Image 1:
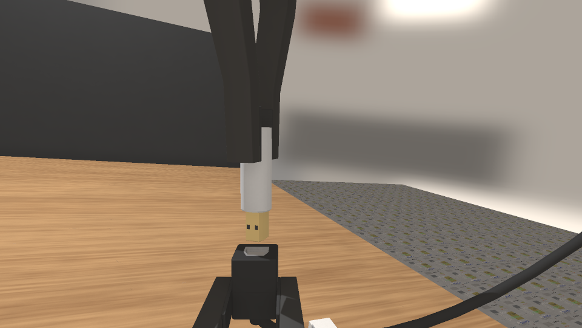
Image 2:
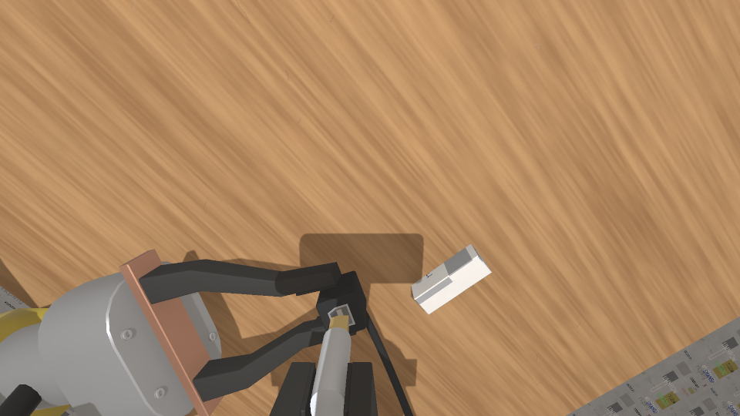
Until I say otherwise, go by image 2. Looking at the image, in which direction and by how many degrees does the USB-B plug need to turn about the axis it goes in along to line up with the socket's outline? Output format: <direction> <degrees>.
counterclockwise 19

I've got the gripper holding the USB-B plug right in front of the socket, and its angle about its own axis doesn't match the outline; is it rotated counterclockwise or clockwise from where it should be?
It's rotated 19° clockwise from where it should be.
